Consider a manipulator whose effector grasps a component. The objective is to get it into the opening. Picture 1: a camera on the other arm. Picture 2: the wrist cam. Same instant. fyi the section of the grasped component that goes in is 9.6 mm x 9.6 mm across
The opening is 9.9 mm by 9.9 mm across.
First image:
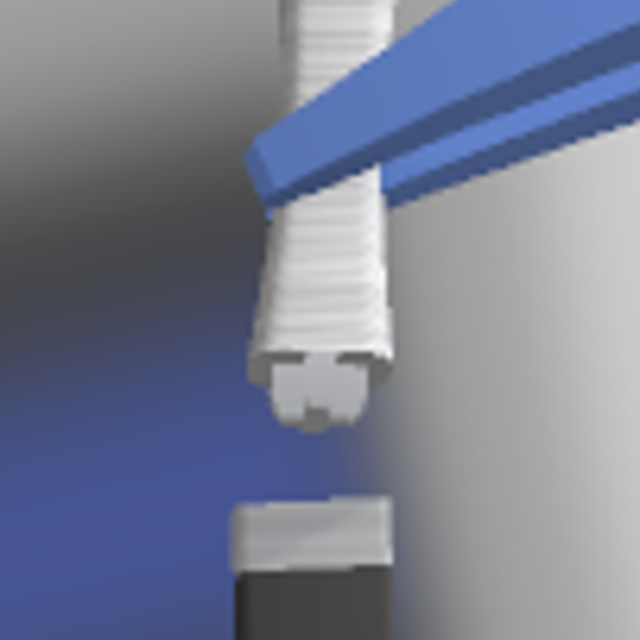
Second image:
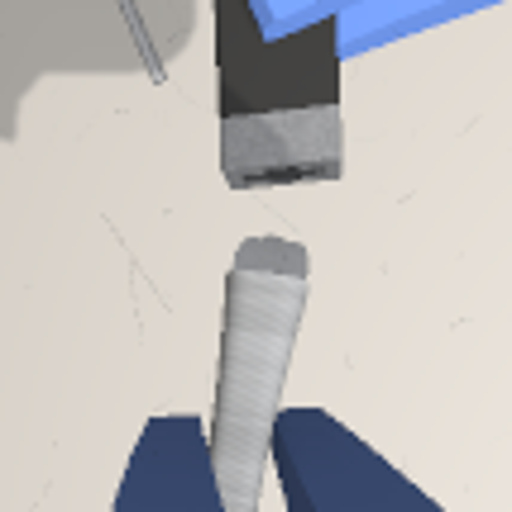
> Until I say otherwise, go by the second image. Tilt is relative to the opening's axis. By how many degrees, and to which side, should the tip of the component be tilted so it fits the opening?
12° to the left

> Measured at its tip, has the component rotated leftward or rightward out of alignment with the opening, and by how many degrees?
Rightward, 12°

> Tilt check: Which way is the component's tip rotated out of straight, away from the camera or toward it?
The tip is rotated 5° away from the camera.

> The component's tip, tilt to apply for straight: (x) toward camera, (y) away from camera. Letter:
x

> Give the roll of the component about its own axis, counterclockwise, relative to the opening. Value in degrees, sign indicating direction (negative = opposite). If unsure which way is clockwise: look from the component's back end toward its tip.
-2

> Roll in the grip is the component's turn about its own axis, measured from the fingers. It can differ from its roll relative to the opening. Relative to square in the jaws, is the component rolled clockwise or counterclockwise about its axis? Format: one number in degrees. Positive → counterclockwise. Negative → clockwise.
8

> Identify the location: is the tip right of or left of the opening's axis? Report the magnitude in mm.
left, 1.4 mm
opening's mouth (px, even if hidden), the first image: (307, 507)
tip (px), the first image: (316, 421)
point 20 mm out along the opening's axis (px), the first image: (301, 308)
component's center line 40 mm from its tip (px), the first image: (334, 57)
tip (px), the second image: (275, 241)
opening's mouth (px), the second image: (283, 174)
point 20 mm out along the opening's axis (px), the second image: (290, 327)
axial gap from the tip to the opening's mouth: 8.8 mm
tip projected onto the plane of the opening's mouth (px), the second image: (272, 174)
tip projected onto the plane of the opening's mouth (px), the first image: (319, 507)
